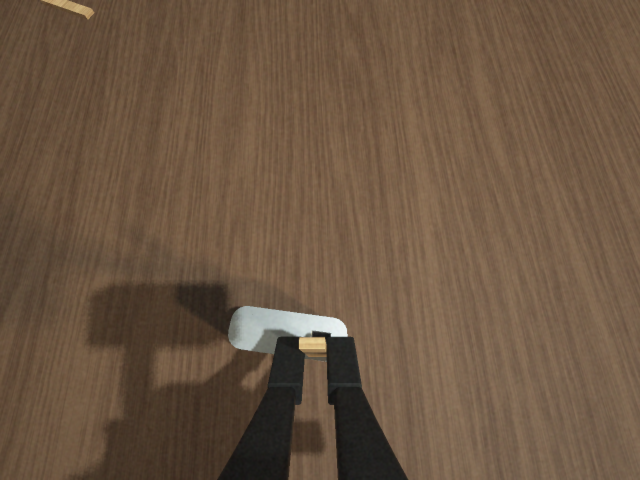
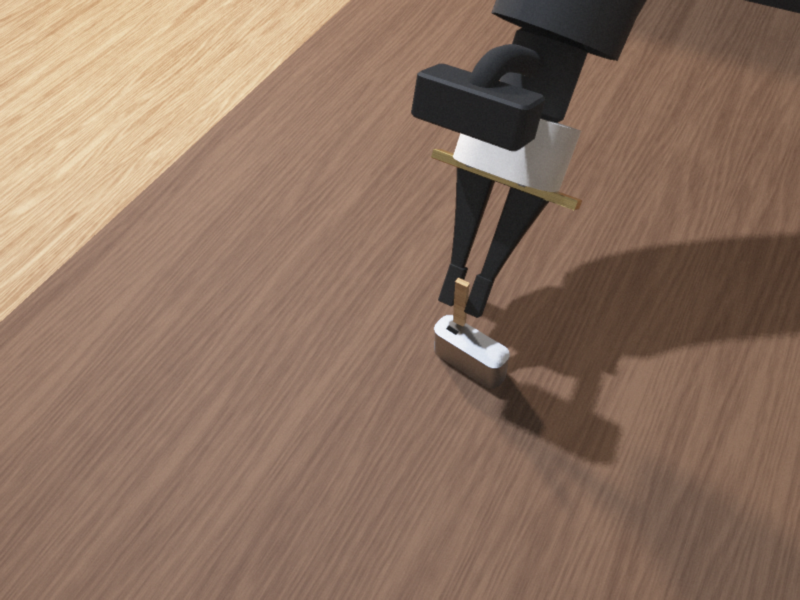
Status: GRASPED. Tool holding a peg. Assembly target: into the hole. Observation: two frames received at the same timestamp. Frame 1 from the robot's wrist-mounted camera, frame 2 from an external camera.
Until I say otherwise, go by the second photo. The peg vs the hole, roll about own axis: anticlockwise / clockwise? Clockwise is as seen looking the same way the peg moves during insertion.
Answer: anticlockwise
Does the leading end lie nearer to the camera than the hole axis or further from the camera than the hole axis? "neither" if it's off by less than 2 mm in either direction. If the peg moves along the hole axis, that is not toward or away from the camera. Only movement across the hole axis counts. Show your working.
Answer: Leading end at (459, 322), hole at (452, 330)
Gap along the axis ≈ 1.6 mm
Pushed straight in, it lands at (459, 323)
Its miss has a component of 6.8 px further from the camera
Scale that way ≈ 1.21 px/mm
Offset = 6.8 / 1.21 = 5.6 mm
Answer: further
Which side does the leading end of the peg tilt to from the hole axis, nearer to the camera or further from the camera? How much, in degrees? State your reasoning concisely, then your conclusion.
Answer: If it were straight, the peg would be seen about 37° from end-on
It's seen about 34° from end-on
Its rear end leans 37 - 34 = 3° nearer to the camera, so its leading end points further from the camera
Answer: further, 3°
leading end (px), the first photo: (317, 352)
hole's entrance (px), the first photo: (320, 336)
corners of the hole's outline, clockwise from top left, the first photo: (312, 330), (330, 333), (329, 342), (311, 339)
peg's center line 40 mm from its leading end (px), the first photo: (312, 344)
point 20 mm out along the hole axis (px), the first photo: (320, 332)
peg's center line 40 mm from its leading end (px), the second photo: (462, 286)
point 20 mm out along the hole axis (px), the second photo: (453, 311)
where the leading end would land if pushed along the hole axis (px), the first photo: (317, 352)
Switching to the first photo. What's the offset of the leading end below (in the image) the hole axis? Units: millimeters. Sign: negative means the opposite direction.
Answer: 6.9
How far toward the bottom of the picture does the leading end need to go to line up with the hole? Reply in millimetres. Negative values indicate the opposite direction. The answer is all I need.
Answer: -6.9
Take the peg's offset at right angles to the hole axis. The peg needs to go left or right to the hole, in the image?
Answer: Right
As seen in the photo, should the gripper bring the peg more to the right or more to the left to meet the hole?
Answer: It should bring it more to the right.
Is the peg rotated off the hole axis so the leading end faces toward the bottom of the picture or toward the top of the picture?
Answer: down
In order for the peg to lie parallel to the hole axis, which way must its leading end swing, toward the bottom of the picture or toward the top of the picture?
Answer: up
